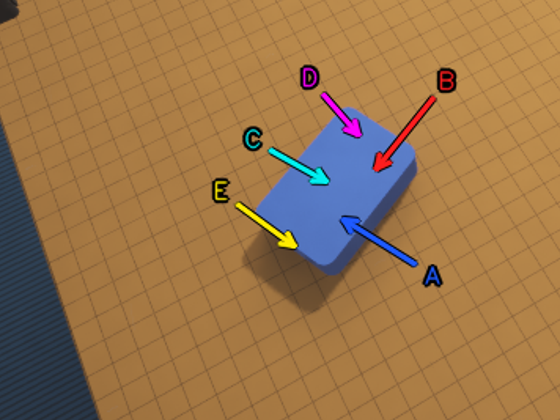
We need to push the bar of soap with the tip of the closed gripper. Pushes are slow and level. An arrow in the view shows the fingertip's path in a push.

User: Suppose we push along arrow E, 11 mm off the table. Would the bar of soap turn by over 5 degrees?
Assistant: Yes
